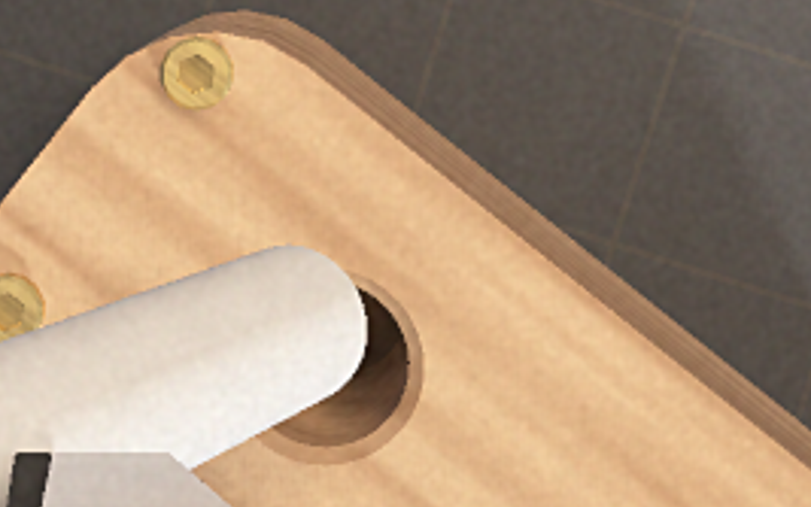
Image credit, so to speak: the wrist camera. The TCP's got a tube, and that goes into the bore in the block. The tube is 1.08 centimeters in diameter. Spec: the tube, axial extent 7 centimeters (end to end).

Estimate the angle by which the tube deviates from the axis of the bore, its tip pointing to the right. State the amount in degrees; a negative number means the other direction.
20

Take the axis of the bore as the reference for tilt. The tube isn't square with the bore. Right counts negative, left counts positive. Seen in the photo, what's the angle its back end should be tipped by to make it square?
-20°

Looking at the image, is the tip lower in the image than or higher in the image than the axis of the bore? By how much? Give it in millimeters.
higher, 7.0 mm

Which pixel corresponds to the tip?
(291, 324)

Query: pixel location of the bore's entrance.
(323, 366)

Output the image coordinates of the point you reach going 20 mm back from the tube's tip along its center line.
(162, 381)

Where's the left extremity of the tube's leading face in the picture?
(219, 318)

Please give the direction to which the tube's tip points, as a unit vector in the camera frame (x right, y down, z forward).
[0.39, -0.07, 0.92]

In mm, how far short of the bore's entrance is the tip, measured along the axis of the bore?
Unclear from nearly end-on: probably 16 to 35 mm. A look from the side would settle it.

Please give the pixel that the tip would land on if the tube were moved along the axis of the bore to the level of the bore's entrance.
(305, 274)
